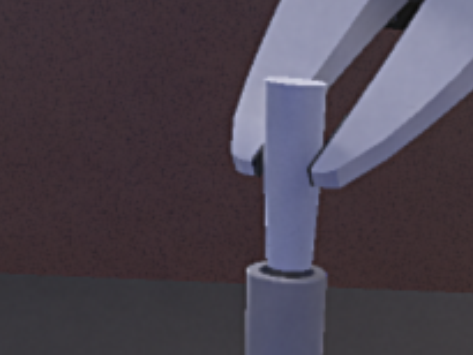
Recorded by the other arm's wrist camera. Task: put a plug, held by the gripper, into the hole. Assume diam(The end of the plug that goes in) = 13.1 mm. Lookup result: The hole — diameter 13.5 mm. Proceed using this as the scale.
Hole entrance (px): (287, 270)
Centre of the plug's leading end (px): (289, 265)
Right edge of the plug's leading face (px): (311, 266)
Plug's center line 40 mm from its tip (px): (295, 93)
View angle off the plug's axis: 74.5 deg
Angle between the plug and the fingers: 61.8 deg
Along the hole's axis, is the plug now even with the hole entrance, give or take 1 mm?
Yes
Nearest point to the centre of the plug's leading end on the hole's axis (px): (287, 269)
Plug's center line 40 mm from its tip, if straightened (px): (295, 93)
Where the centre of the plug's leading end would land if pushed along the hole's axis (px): (289, 265)
